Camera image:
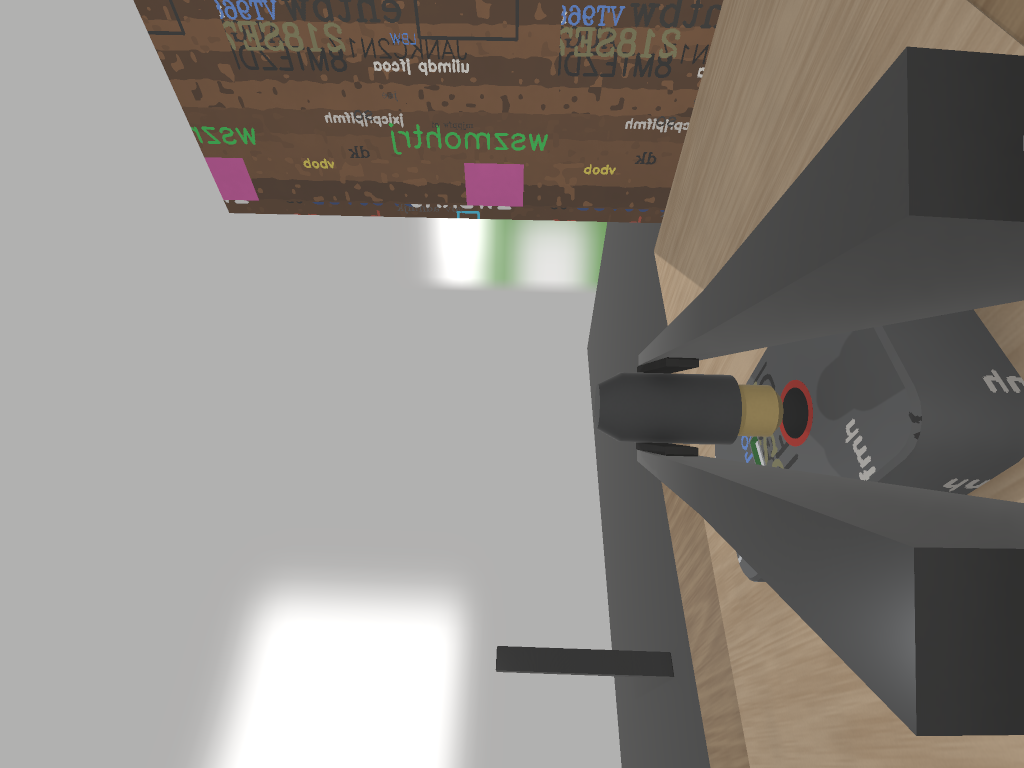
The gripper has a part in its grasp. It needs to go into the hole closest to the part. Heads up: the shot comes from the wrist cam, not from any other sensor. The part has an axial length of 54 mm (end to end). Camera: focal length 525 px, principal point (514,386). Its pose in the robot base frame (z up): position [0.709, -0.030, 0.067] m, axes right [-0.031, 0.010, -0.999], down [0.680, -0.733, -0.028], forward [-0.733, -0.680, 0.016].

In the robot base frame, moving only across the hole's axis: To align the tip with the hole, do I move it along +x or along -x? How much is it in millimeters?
5 mm -x
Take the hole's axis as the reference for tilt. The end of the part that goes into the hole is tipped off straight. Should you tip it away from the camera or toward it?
away
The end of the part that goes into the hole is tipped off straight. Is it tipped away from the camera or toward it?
toward
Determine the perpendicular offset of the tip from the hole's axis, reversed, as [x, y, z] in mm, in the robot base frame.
[-4.8, -5.3, 0.0]
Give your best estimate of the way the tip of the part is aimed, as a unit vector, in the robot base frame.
[0.02, 0.02, -1.00]
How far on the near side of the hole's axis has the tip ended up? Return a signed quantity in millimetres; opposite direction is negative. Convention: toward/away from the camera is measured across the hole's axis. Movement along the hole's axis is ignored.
7
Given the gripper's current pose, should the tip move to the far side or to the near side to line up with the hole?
Far side
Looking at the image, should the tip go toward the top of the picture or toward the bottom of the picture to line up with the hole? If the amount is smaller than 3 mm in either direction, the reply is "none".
none
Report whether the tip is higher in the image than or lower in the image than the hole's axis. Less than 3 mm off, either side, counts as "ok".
ok
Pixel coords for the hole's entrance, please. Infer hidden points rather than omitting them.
(794,413)
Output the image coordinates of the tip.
(774,411)
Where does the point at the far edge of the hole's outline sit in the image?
(781,412)
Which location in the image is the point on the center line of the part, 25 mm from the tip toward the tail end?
(692,408)
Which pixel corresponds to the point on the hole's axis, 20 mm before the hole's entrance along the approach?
(731,411)
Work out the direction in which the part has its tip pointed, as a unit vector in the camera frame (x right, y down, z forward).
[1.00, 0.03, -0.04]
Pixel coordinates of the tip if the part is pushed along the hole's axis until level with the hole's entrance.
(806,412)
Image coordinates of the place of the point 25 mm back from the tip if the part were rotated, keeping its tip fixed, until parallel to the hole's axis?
(692,408)
